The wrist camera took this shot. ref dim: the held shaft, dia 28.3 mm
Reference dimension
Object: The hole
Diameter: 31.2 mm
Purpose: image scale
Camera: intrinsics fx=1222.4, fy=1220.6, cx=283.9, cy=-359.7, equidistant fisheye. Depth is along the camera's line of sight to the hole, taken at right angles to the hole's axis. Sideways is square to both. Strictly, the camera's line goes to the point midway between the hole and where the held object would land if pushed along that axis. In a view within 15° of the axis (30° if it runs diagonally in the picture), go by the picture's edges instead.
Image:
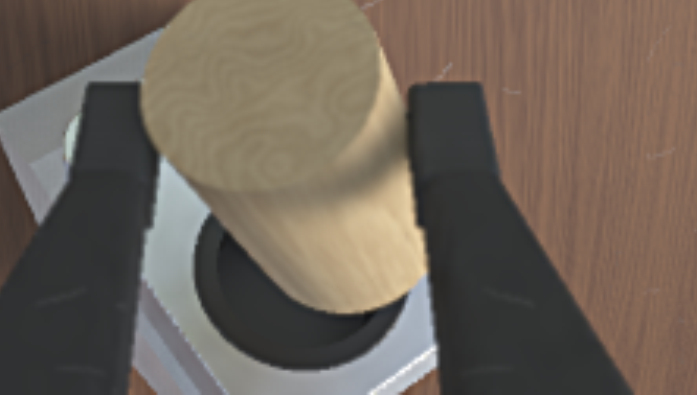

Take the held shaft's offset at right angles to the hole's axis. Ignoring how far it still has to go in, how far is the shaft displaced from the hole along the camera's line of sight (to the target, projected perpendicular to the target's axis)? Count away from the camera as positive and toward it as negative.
-3.5 mm

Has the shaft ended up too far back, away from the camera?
No

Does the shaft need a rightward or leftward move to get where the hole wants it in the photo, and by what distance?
Leftward, 2.9 mm

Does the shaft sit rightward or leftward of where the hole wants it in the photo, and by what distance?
Rightward, 2.9 mm

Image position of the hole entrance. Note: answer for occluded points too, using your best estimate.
[303, 266]

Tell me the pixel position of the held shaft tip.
[349, 224]

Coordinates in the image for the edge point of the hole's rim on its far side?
[345, 199]

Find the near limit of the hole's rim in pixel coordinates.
[260, 335]

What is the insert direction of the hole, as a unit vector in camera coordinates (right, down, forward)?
[-0.14, 0.70, 0.70]

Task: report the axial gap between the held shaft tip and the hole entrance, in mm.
40.2 mm

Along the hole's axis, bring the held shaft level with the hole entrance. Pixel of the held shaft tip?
[308, 289]

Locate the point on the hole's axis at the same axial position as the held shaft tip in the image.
[344, 197]
